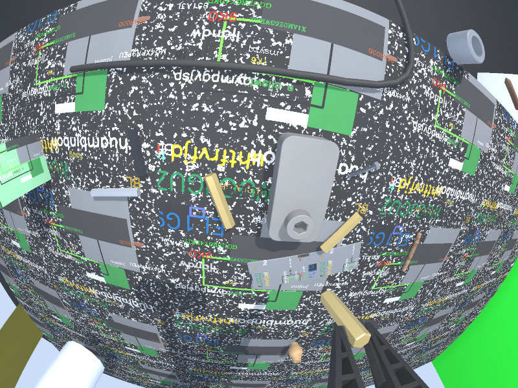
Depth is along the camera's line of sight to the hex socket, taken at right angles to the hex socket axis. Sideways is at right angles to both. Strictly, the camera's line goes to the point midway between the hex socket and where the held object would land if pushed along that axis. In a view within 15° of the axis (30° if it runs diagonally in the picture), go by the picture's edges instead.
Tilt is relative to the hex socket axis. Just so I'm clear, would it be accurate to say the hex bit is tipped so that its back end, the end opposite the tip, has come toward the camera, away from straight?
Yes
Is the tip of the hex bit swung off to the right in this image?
No.
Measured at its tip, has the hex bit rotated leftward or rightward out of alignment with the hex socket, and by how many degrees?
Leftward, 10.5°
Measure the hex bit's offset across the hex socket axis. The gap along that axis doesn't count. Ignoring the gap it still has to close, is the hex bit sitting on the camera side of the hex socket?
No
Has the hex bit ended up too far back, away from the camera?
Yes
